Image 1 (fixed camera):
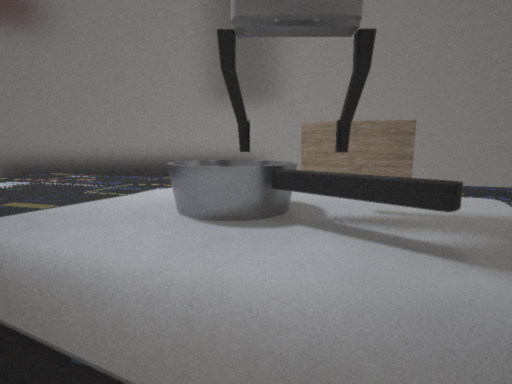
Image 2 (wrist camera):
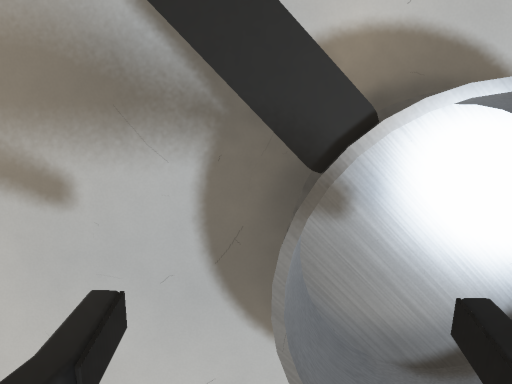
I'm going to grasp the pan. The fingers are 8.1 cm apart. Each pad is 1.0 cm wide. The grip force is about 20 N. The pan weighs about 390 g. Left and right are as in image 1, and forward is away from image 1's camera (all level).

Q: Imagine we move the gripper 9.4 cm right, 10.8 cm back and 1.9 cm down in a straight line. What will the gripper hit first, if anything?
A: The pan
